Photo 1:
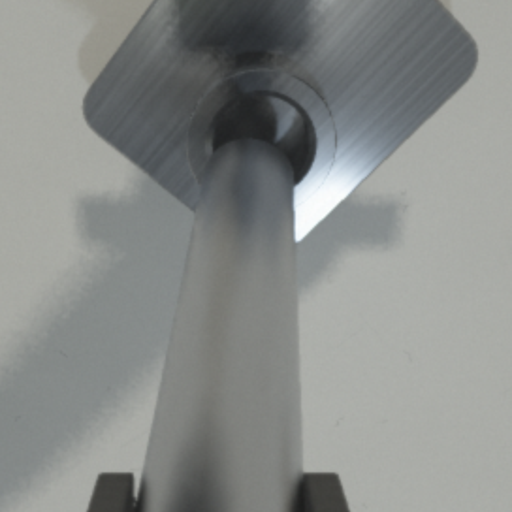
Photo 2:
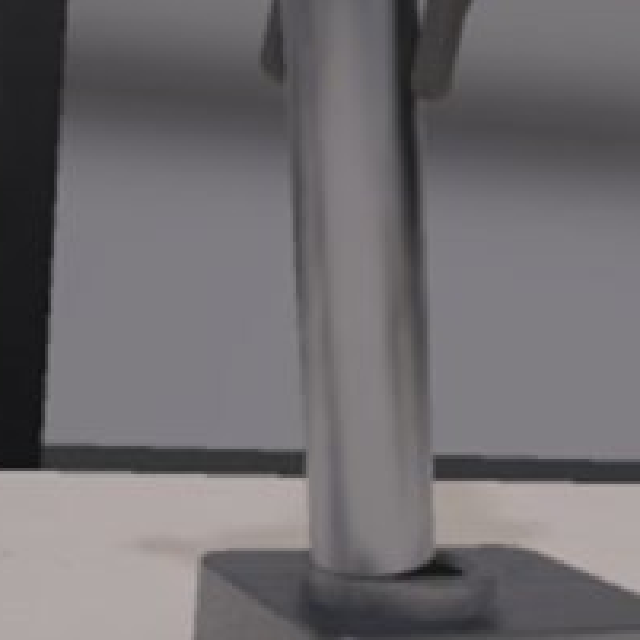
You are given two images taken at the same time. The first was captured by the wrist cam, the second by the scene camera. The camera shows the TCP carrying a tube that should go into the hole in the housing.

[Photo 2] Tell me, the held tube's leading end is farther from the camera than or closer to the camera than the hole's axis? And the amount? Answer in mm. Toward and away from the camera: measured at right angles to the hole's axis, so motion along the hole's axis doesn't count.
closer, 7.3 mm
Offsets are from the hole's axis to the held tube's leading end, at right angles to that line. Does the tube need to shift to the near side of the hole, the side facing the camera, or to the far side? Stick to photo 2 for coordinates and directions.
far
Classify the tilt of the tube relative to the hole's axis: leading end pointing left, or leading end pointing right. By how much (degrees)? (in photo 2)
right, 6.6 degrees
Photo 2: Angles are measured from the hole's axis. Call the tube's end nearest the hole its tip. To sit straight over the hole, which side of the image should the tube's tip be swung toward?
Left
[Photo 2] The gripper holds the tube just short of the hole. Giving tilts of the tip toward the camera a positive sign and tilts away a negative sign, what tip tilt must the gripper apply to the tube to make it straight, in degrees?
+9.4°
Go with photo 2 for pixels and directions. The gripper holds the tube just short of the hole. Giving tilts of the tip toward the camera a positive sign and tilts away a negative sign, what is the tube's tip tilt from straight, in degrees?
-9.4°
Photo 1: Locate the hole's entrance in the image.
[260, 147]
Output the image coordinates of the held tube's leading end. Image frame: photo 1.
[248, 179]
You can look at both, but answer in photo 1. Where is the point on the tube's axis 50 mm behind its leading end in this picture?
[239, 288]
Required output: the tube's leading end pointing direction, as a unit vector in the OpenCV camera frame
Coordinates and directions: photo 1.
[0.09, -0.63, 0.78]
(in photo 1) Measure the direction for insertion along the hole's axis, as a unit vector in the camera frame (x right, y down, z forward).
[0.04, -0.46, 0.89]
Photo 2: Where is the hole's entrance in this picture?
[402, 561]
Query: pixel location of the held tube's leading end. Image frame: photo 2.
[372, 552]
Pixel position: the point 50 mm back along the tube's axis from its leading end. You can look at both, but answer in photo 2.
[363, 333]
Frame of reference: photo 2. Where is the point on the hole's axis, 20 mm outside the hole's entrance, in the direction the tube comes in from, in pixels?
[410, 474]
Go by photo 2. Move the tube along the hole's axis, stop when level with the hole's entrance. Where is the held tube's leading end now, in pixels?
[371, 565]
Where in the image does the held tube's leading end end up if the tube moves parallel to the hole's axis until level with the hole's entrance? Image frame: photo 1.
[248, 176]
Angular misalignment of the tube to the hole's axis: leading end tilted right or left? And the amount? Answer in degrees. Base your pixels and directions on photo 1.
right, 3.2 degrees
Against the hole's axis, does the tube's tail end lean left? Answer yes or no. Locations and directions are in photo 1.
yes
